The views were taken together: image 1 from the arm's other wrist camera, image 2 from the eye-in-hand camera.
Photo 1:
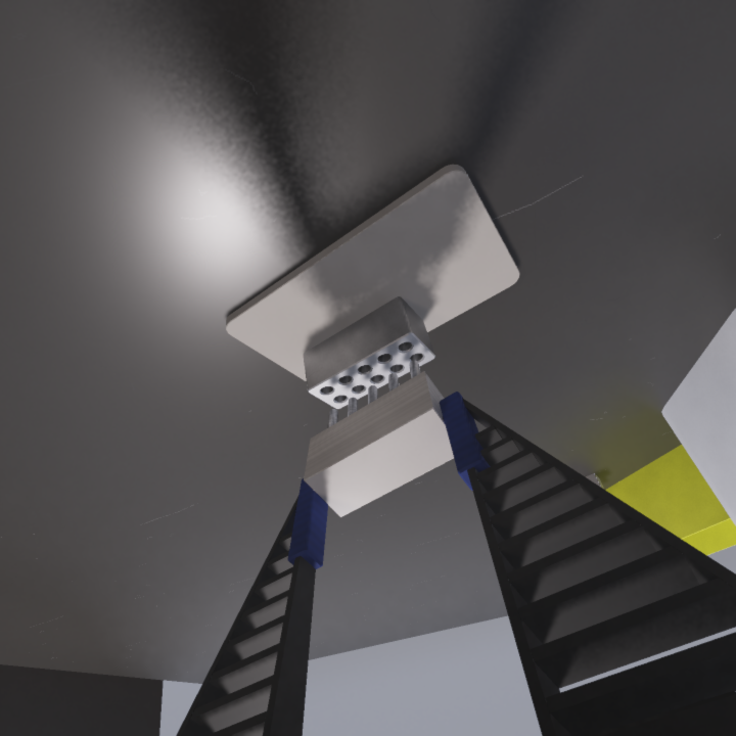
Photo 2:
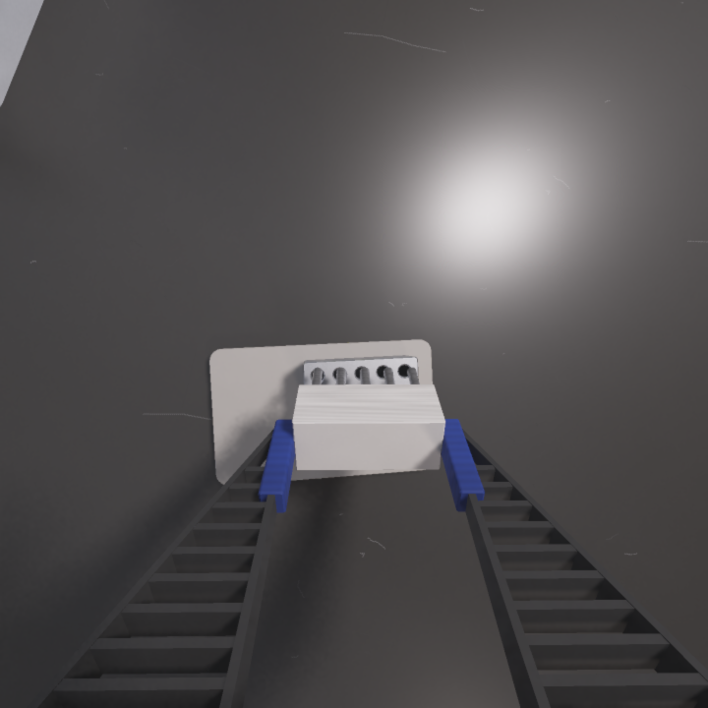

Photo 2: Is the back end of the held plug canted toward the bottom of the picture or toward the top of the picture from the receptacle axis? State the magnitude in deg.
Down, 26°
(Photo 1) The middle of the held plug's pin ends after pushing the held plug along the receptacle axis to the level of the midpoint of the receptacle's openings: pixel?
(374, 376)
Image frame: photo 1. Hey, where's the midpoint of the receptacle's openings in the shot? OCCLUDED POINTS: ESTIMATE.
(371, 374)
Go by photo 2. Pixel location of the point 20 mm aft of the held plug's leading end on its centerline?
(366, 415)
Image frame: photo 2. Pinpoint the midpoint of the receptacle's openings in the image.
(362, 384)
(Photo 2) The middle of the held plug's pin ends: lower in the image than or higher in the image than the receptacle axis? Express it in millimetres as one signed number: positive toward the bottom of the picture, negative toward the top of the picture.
-1.9
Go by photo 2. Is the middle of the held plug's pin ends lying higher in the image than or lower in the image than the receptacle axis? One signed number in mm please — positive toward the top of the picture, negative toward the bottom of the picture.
+1.9
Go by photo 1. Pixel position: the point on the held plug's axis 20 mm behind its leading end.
(381, 433)
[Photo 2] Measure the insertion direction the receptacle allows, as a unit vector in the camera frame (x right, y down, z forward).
[-0.10, -0.03, 0.99]
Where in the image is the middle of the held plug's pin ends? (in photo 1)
(379, 397)
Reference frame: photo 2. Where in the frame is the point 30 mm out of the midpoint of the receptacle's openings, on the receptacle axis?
(374, 394)
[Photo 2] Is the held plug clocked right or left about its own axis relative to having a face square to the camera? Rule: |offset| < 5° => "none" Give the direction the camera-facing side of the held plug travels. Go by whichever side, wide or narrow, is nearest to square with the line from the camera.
none
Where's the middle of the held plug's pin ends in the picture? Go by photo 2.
(364, 381)
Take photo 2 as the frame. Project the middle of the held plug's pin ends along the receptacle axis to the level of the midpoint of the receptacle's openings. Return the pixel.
(361, 379)
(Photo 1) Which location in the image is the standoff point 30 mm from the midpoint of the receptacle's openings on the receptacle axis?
(389, 453)
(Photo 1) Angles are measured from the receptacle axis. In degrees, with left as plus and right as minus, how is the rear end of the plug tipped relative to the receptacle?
+5°
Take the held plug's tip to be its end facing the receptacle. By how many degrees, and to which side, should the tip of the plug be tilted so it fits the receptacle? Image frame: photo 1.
5° to the left
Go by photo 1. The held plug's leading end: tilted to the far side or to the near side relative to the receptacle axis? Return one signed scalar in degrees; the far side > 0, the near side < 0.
+26
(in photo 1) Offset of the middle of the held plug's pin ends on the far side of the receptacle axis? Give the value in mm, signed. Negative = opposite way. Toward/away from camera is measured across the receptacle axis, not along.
+1.7
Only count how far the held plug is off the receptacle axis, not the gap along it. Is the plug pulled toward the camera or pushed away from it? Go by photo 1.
pushed
